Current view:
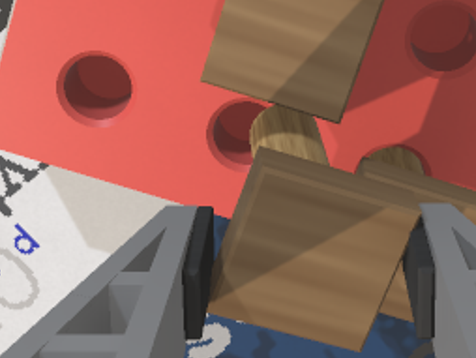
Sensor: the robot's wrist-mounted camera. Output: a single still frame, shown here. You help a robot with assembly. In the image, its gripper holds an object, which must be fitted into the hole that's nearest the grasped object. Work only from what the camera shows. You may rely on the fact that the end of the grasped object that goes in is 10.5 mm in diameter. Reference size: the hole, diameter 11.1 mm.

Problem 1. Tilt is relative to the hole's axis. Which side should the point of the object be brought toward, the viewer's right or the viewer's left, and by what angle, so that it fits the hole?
The viewer's right, 6°
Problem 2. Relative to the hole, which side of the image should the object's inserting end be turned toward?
Right
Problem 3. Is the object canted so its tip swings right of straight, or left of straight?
Left
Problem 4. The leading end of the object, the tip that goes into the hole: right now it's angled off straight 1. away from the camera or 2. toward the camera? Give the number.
2
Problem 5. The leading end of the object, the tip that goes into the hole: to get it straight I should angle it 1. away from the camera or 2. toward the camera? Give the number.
1
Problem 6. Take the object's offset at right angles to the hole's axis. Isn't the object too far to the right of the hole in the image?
Yes
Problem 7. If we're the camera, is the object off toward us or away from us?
toward us
